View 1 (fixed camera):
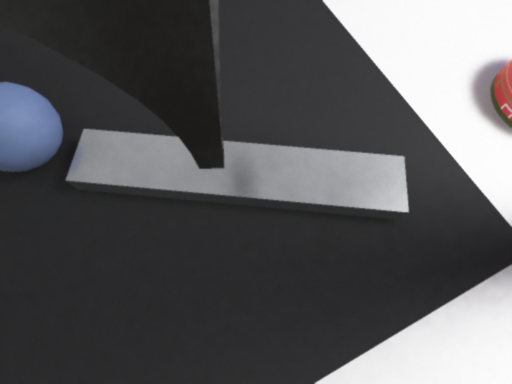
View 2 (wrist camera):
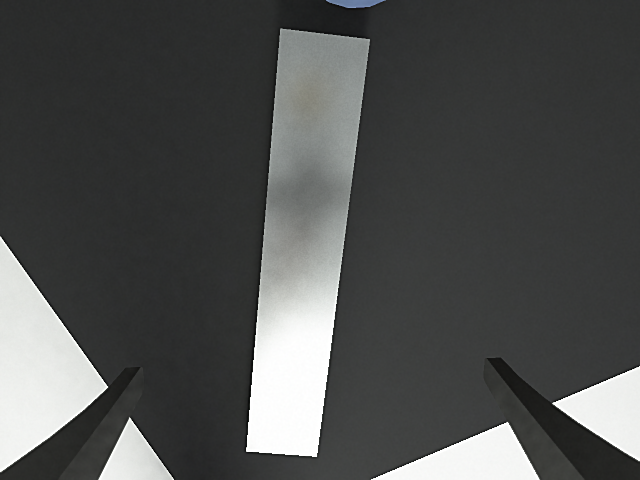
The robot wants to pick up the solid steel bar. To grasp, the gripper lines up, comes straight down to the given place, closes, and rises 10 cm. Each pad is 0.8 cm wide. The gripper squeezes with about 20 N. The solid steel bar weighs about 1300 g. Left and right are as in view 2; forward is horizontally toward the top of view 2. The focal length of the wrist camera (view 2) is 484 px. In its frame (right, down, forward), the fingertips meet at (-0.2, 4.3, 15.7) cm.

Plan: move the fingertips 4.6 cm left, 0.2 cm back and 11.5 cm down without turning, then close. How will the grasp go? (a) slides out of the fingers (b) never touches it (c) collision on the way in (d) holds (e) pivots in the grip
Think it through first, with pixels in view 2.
Open fingertips: (128, 266) and (328, 261)
Their height above the table: 0.8 cm
Way in: a finger hits the solid steel bar at (336, 260).
Answer: c

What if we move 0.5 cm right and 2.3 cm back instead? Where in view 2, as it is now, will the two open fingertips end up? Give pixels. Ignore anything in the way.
(165, 438) and (491, 428)
